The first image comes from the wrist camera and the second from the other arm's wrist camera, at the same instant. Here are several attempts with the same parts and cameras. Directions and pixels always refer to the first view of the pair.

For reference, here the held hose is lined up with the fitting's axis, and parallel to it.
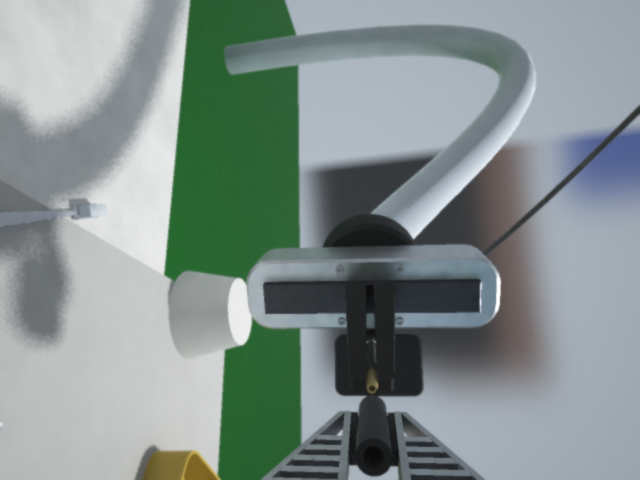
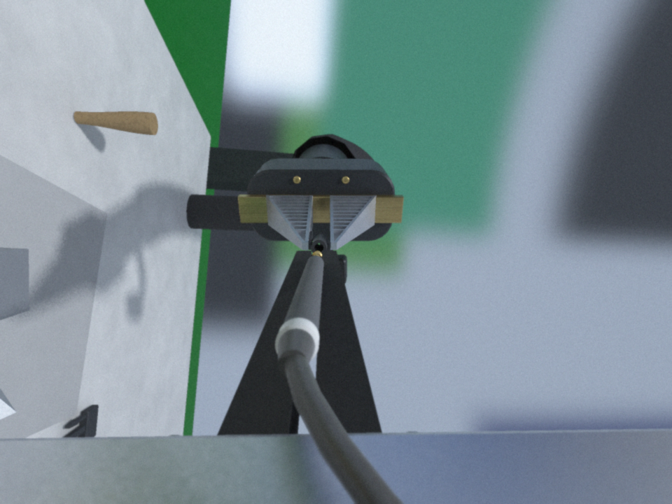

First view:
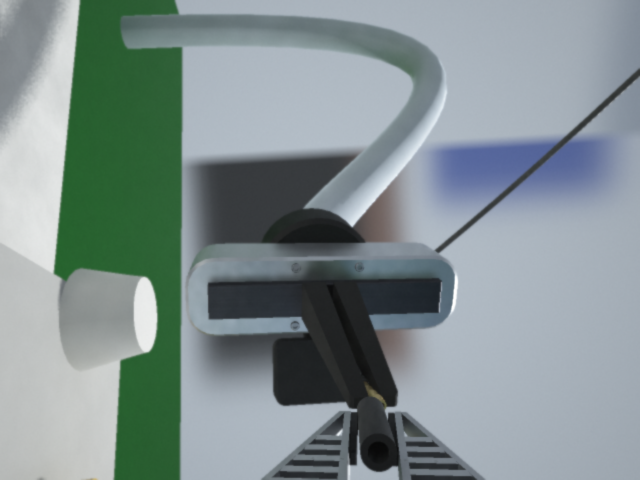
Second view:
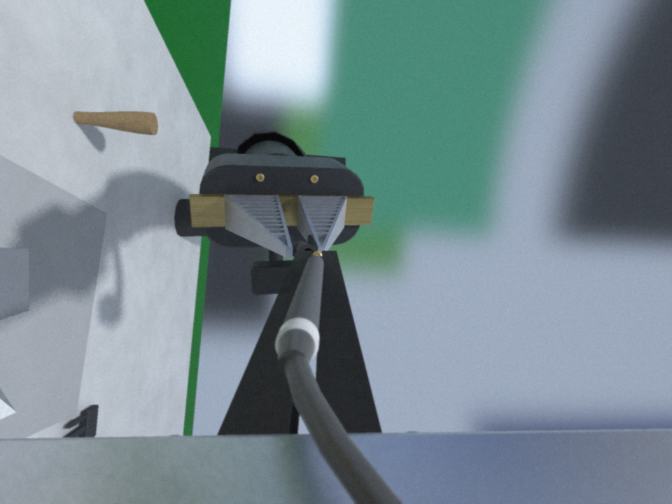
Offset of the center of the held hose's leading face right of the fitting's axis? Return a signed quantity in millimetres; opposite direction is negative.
-4.3
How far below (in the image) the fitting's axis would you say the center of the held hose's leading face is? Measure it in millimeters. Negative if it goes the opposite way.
0.2
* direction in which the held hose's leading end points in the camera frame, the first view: [0.06, 0.11, 0.99]
